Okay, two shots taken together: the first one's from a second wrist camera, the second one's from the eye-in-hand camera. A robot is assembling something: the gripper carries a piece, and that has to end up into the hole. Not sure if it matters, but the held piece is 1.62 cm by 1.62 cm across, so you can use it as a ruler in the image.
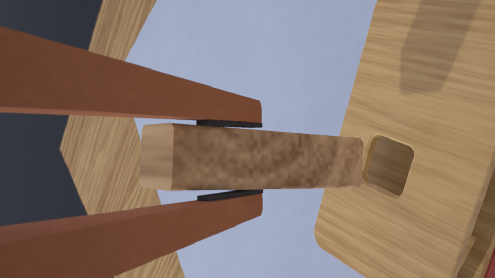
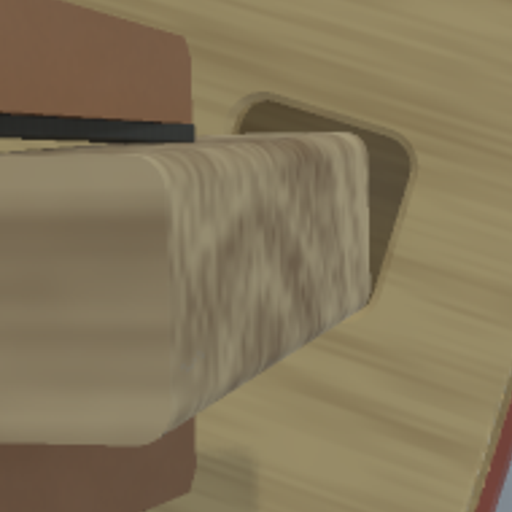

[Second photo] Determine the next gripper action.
Roll the piece 18° clockwise, as seen from its tail end. Move the piece 1.9 mm to the left. Then guide it straight in.
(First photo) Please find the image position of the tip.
x=343, y=162
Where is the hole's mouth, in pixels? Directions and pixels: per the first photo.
x=385, y=165
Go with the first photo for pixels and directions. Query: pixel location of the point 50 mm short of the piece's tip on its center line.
x=221, y=158
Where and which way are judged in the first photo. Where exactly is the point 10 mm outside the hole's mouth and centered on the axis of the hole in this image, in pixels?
x=367, y=164
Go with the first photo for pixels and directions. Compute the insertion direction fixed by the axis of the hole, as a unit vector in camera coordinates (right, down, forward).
[0.78, 0.05, 0.63]
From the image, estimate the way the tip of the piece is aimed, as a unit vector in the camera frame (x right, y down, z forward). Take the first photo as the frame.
[0.78, 0.05, 0.63]
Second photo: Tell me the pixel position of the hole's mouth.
x=302, y=207
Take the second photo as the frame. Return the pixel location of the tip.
x=279, y=223
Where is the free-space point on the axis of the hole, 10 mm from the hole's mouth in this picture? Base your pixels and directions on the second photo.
x=282, y=212
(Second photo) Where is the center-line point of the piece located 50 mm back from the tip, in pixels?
x=125, y=270
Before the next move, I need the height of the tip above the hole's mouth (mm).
20.6 mm
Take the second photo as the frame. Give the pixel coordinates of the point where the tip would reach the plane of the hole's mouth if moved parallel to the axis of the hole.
x=320, y=210
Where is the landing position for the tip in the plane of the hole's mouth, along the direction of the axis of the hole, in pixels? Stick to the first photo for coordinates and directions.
x=381, y=163
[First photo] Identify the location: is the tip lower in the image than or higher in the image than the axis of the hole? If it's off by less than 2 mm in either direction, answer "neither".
neither
